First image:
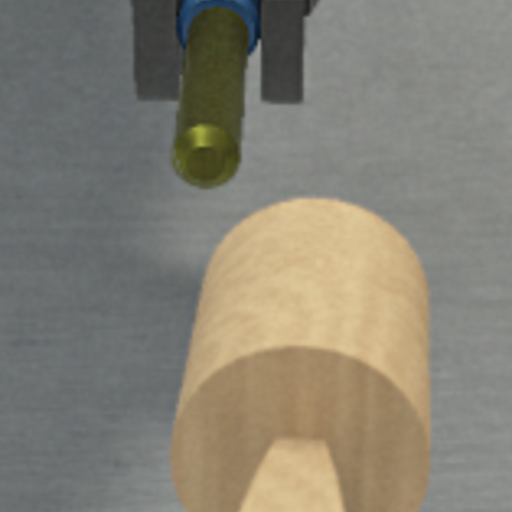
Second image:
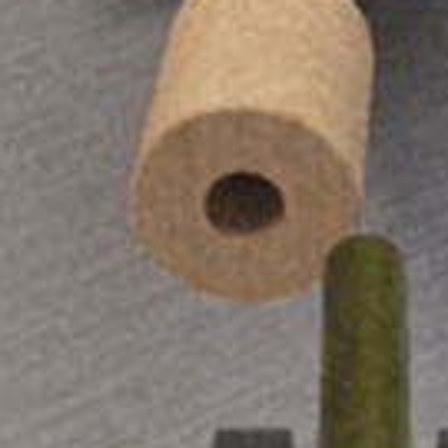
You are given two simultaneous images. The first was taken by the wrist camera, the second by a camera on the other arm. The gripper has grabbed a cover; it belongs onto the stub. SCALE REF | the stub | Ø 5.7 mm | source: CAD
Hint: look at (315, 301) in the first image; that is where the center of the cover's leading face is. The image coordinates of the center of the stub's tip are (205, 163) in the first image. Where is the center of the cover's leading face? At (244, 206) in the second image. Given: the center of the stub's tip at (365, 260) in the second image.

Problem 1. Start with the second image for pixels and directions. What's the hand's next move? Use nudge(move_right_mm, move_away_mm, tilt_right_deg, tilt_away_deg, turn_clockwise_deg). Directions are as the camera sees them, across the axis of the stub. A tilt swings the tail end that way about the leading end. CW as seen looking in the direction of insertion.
nudge(8.8, -4.7, -2, 2, 0)
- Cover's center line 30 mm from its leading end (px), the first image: (296, 501)
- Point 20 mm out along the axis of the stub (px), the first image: (194, 275)
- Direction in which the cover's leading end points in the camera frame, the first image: [0.04, -0.41, 0.91]
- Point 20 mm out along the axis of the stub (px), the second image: (365, 129)
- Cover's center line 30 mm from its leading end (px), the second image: (275, 29)
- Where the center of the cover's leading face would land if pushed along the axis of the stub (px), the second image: (234, 314)
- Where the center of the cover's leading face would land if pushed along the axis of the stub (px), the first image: (315, 213)
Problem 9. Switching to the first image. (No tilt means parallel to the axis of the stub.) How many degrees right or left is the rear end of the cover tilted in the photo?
3° left.
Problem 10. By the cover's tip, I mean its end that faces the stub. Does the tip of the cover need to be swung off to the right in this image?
No.
